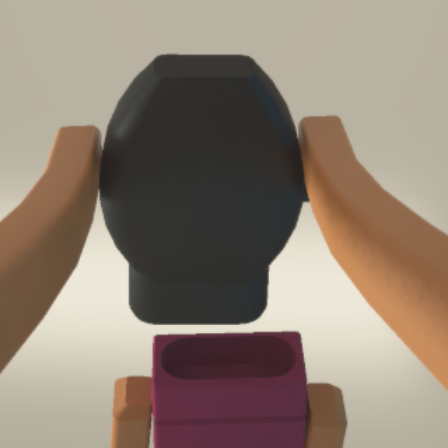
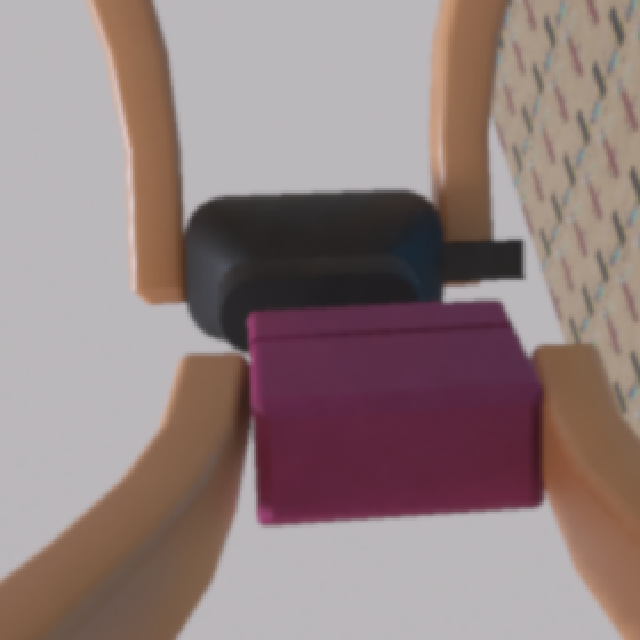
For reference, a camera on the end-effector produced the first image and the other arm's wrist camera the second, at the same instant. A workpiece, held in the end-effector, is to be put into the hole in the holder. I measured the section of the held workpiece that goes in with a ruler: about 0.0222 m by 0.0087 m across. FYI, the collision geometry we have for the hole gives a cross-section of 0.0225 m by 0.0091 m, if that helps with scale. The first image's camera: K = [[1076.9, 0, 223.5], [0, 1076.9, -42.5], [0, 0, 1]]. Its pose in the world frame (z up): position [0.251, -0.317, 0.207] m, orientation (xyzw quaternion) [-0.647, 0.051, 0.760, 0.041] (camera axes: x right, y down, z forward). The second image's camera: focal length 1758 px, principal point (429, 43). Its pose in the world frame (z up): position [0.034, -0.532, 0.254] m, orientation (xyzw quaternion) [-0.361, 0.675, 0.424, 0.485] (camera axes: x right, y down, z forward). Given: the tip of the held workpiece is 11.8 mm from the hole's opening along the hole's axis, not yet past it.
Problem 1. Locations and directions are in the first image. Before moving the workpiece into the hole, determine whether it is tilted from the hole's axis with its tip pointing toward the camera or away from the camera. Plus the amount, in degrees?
Toward, 5°
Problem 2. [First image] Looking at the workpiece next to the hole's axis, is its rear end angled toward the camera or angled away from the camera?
Away
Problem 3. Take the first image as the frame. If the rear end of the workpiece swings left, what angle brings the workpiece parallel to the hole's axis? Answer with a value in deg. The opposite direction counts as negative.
+1
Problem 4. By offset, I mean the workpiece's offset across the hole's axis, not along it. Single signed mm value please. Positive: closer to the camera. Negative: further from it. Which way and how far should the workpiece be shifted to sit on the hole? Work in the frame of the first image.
-1.1
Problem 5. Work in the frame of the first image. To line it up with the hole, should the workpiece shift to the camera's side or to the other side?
the other side
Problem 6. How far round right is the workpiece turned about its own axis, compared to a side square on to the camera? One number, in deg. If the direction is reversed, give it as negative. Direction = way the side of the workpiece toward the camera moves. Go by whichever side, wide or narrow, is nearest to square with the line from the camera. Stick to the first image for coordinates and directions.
+2
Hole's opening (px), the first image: (228, 357)
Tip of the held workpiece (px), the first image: (198, 307)
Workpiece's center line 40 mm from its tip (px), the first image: (203, 83)
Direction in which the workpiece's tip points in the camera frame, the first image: [-0.03, 0.94, 0.35]
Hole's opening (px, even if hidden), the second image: (377, 360)
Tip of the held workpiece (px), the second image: (320, 314)
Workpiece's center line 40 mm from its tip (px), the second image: (312, 235)
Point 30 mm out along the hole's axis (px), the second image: (354, 267)
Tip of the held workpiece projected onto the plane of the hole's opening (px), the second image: (327, 354)
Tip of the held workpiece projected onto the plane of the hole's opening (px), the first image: (198, 362)
